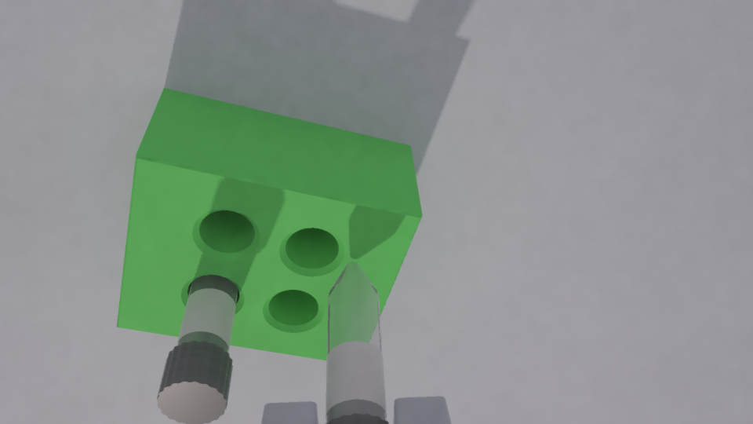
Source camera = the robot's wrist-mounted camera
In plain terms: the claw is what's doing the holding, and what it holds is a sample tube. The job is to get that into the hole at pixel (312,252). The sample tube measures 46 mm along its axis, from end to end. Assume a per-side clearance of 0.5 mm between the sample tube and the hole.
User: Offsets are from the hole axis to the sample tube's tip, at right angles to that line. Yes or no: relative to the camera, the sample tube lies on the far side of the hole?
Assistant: Yes
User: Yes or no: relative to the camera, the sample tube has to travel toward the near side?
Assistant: Yes
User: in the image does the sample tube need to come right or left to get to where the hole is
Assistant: left
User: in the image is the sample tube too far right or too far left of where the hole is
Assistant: too far right
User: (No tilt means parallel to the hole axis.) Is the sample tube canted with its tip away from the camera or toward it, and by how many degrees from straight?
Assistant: Tip toward the camera, 3°
